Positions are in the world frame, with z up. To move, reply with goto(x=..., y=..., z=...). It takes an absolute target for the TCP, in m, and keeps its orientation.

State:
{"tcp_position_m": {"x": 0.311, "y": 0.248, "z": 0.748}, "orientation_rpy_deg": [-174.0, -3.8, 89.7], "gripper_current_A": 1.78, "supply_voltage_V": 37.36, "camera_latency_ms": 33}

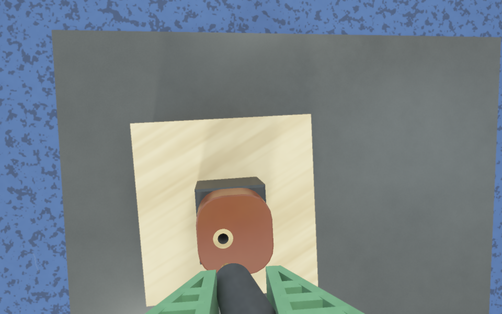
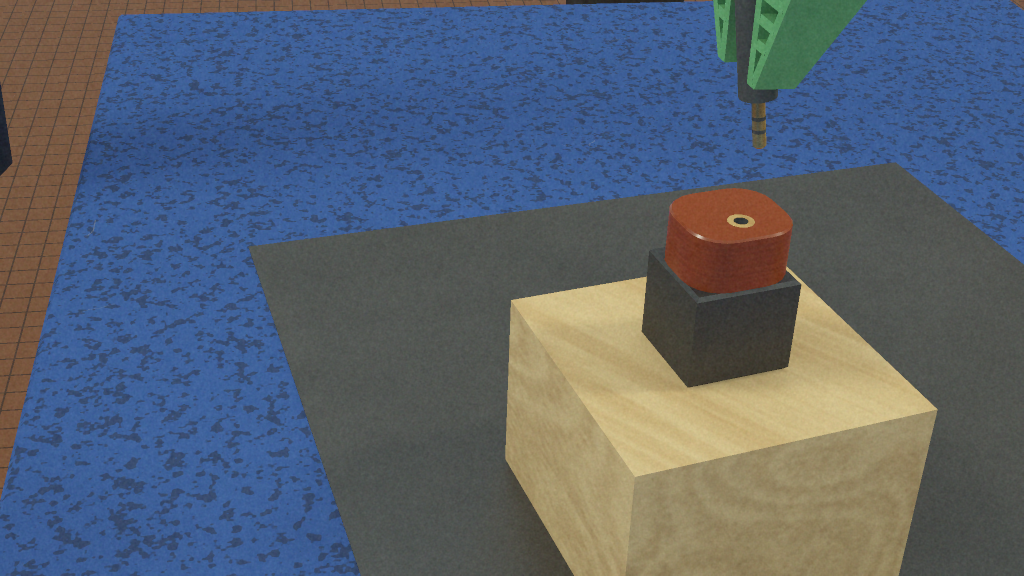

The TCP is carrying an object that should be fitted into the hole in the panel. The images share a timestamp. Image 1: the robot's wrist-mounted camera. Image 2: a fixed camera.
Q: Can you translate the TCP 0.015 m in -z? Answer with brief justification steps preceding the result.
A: Now at {"x": 0.311, "y": 0.248, "z": 0.748}
Move by {"x": 0.000, "y": 0.000, "z": -0.015}
x: 0.311 + 0.000 = 0.311
y: 0.248 + 0.000 = 0.248
z: 0.748 - 0.015 = 0.733
=> goto(x=0.311, y=0.248, z=0.733)
